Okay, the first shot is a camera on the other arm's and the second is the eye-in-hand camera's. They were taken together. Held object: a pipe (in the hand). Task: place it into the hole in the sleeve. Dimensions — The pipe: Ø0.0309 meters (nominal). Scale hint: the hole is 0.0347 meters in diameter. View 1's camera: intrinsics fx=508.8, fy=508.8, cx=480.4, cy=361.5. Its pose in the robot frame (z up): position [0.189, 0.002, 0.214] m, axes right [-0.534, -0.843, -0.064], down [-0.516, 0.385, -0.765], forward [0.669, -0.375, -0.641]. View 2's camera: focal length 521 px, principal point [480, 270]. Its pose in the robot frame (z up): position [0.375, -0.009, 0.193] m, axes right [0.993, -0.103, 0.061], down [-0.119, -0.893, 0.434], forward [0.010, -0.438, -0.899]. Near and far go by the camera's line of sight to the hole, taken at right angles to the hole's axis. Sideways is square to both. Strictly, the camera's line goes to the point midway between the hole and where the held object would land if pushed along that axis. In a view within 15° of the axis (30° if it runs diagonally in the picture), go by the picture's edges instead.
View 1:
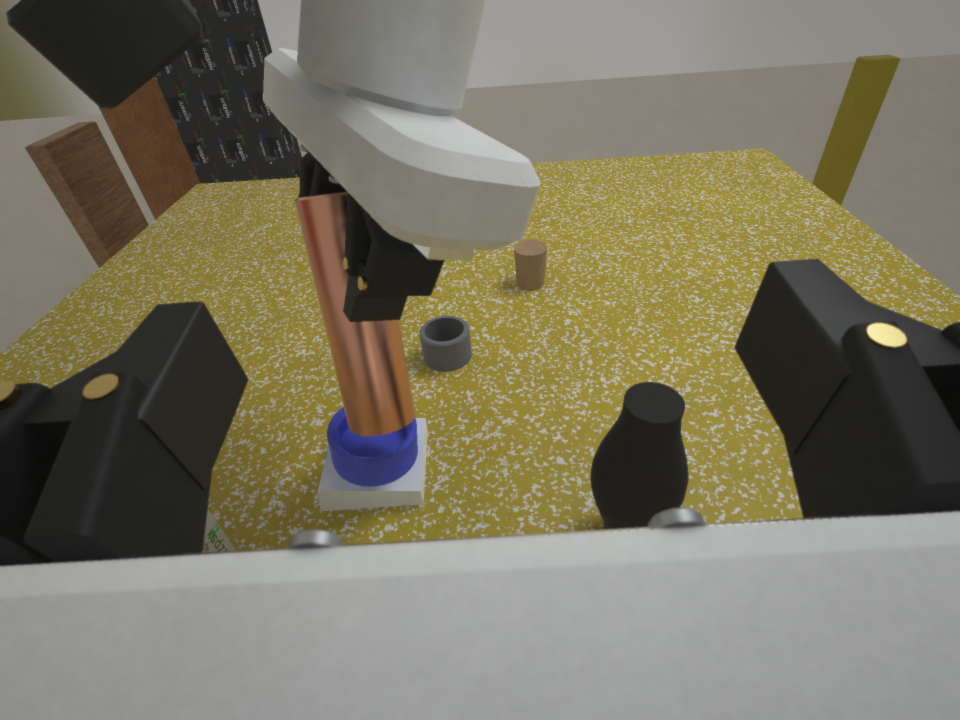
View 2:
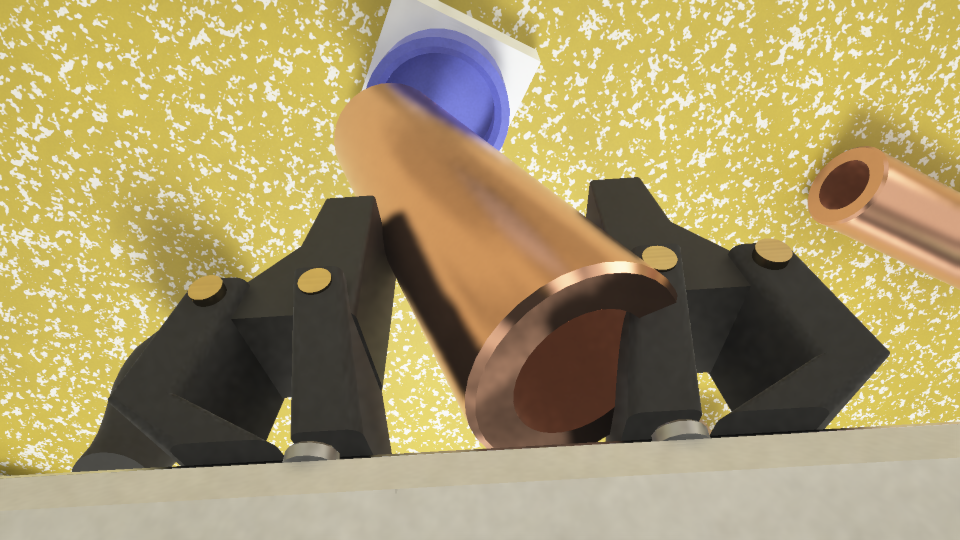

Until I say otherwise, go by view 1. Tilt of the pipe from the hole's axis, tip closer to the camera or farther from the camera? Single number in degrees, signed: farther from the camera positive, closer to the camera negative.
-21

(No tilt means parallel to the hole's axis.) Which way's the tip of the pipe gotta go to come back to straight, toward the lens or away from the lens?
Away

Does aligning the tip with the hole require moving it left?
Yes

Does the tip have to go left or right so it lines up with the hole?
Left

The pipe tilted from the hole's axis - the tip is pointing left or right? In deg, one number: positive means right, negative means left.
5

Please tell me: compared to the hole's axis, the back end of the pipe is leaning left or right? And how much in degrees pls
5 degrees left

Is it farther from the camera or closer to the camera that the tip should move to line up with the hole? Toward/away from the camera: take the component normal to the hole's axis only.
Farther

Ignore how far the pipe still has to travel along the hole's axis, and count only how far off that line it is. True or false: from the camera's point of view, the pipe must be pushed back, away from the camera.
True
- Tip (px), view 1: [382, 419]
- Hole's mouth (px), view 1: [372, 427]
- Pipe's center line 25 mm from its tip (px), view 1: [371, 369]
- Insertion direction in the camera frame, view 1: [-0.05, 0.77, 0.64]
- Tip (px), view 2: [391, 141]
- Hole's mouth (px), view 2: [437, 116]
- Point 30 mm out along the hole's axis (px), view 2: [430, 148]
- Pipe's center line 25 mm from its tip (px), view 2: [416, 171]
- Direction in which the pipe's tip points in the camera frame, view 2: [-0.37, -0.49, 0.79]
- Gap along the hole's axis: 16.0 mm
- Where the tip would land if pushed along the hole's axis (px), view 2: [398, 124]
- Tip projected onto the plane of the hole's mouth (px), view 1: [384, 442]

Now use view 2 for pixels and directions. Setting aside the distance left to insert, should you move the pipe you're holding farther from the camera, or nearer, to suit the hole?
Nearer

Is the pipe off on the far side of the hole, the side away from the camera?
Yes
